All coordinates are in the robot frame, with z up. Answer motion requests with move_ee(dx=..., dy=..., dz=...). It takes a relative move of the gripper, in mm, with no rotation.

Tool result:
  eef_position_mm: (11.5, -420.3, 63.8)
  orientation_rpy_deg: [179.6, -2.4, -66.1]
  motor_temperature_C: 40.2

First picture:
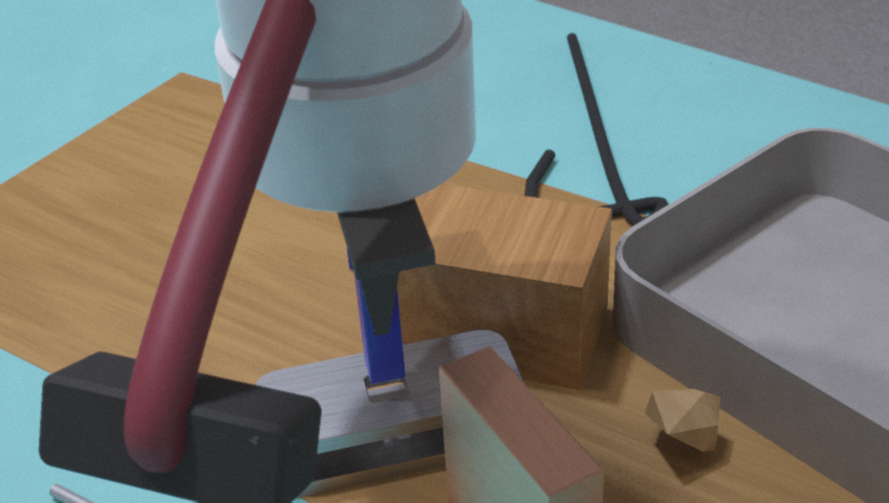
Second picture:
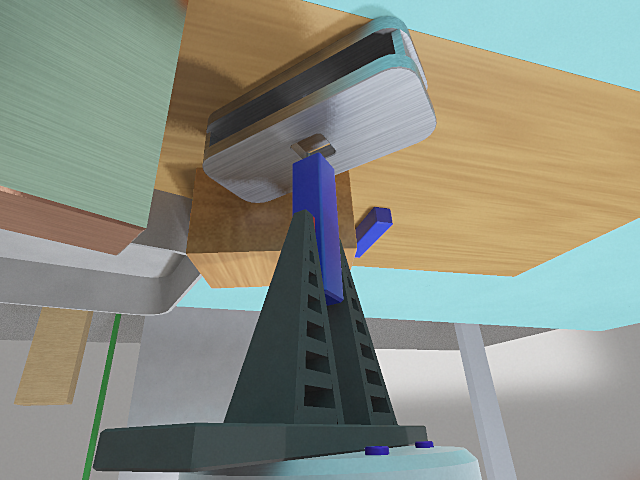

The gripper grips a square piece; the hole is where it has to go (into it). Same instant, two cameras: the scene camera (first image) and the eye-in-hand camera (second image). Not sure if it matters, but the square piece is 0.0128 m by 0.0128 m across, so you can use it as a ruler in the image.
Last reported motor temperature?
40.2 C
